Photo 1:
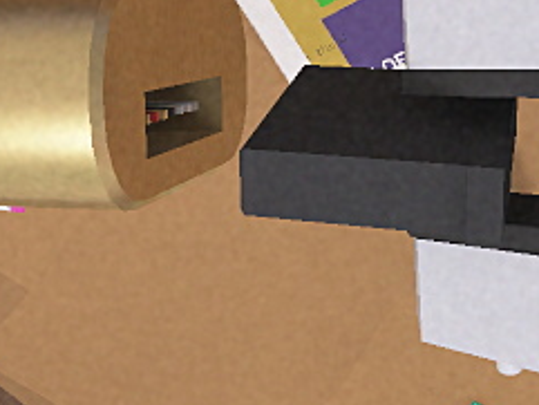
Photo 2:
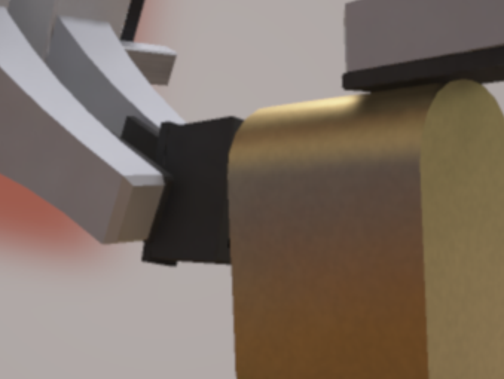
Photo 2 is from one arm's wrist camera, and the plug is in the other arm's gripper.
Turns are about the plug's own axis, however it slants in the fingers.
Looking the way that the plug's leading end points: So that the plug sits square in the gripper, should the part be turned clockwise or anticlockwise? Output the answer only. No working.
clockwise
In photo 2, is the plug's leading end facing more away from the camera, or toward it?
toward
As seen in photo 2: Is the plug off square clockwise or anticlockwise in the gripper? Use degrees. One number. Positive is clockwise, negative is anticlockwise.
13
